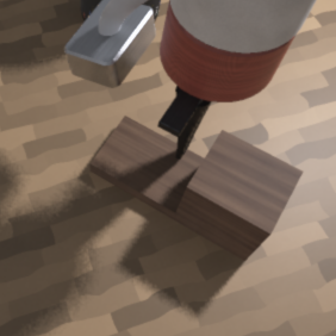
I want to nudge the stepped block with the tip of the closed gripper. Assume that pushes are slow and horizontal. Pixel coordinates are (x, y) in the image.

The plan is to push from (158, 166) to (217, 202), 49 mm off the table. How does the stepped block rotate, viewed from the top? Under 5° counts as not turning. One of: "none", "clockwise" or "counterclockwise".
counterclockwise
